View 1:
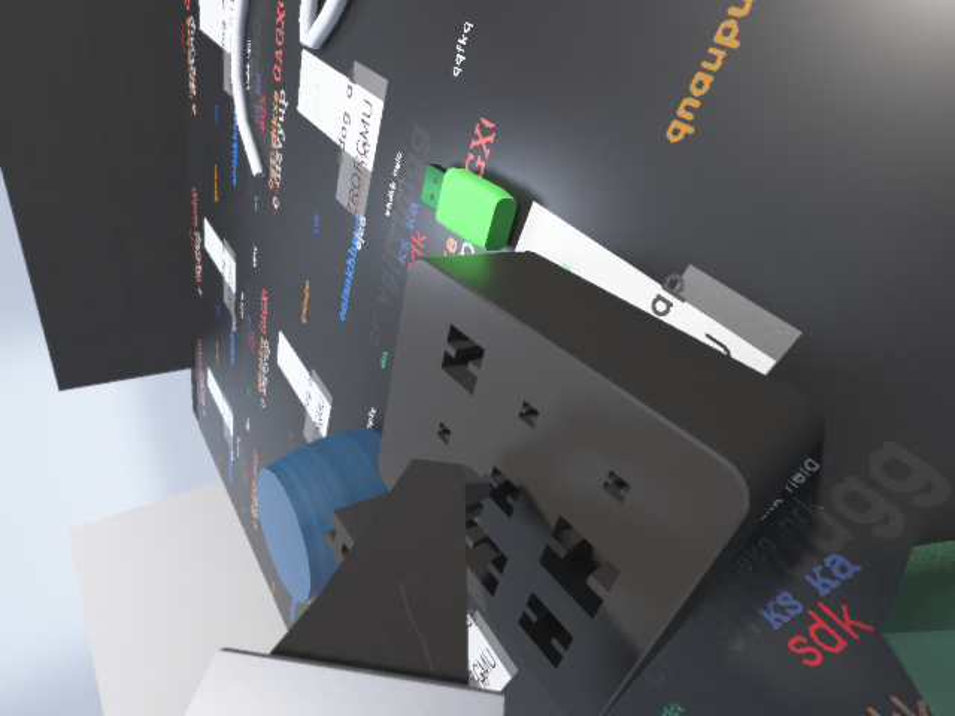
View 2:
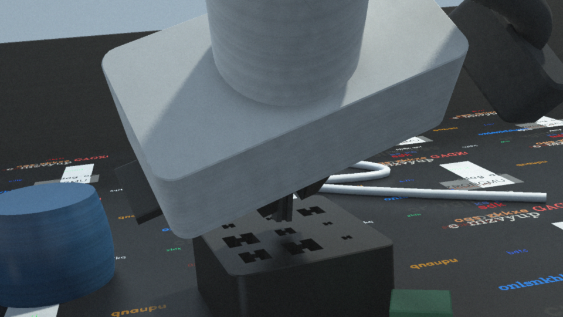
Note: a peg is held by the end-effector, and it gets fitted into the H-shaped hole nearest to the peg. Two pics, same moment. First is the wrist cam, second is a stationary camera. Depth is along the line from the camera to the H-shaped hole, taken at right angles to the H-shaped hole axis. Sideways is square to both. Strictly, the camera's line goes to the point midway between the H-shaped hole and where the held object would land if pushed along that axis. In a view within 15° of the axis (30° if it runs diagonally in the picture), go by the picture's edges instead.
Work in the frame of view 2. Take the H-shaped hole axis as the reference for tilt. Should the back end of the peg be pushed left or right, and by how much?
Left, 7°
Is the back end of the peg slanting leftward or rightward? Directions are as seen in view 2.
It slants rightward.
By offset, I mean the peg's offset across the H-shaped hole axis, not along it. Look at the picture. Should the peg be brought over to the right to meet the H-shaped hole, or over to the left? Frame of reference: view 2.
right
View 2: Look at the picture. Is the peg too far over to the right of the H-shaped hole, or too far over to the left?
left
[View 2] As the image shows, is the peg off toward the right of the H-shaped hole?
No
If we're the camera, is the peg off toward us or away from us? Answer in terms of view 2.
away from us
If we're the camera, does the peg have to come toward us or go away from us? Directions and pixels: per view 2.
toward us
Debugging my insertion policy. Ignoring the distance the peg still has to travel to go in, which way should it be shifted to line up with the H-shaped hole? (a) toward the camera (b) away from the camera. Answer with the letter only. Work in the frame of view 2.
a
